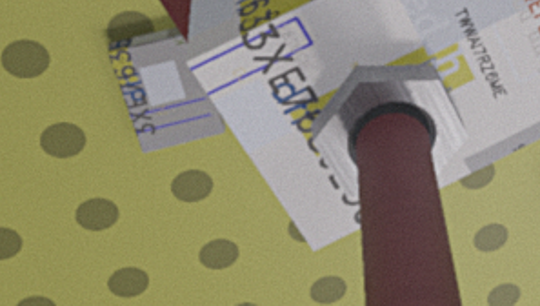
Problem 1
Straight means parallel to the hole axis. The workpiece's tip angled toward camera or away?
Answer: away
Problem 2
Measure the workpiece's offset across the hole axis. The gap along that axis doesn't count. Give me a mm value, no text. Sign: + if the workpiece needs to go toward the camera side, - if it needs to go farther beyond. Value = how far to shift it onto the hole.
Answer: 0.7
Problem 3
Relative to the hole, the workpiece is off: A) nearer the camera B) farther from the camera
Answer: B
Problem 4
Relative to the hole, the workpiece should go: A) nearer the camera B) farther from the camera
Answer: A
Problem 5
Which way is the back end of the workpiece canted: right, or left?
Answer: It's canted left.
